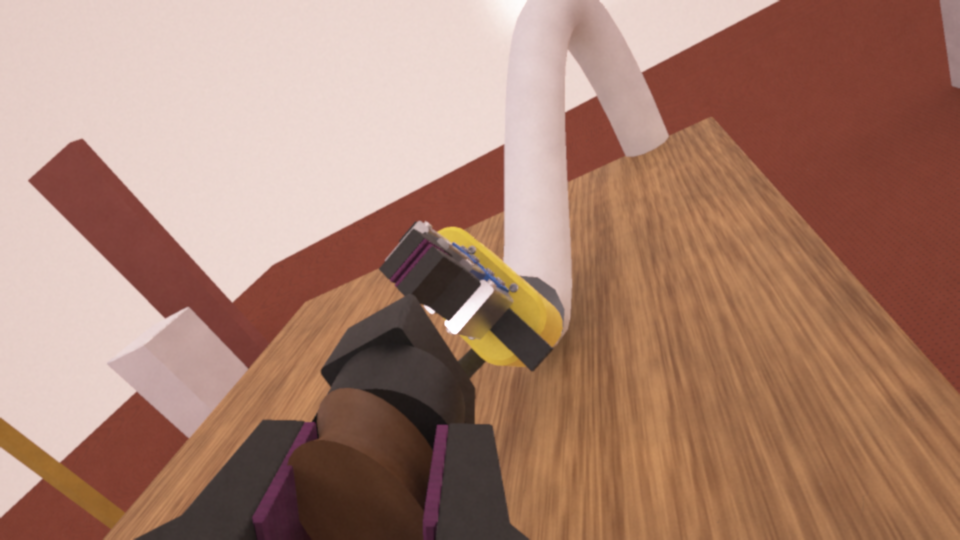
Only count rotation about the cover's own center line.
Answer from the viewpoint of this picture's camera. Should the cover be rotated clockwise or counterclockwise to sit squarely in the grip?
clockwise
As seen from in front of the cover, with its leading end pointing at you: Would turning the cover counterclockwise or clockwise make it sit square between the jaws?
counterclockwise
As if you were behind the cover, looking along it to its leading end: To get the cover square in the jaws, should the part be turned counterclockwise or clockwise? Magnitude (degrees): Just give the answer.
clockwise, 31 degrees
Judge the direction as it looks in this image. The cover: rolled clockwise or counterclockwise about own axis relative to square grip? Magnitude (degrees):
counterclockwise, 31 degrees
